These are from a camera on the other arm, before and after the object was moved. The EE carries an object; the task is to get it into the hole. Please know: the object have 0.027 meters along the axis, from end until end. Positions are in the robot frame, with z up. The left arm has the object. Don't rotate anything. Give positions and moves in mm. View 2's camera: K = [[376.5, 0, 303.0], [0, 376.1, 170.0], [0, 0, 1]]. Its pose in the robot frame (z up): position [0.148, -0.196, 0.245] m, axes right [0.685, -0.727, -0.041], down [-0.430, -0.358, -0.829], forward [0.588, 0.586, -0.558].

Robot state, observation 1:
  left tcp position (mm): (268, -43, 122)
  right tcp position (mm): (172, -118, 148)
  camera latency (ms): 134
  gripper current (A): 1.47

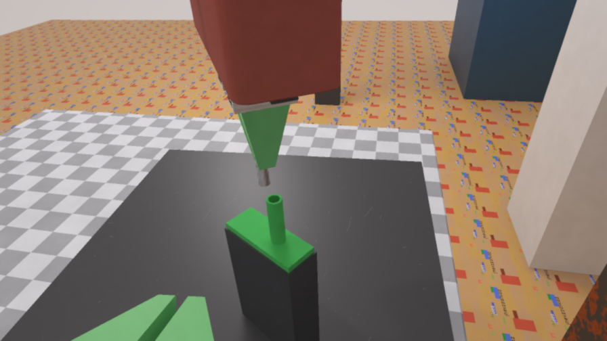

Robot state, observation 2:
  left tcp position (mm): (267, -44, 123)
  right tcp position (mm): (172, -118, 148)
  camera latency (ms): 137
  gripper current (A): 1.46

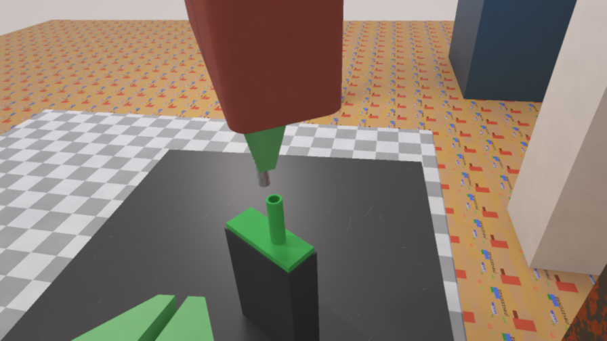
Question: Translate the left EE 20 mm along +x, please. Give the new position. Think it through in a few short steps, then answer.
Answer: Now at (267, -44, 123)
Move by (20, 0, 0)
x: 267 + 20 = 287
y: -44 + 0 = -44
z: 123 + 0 = 123
=> (287, -44, 123)
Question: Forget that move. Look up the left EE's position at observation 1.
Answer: (268, -43, 122)
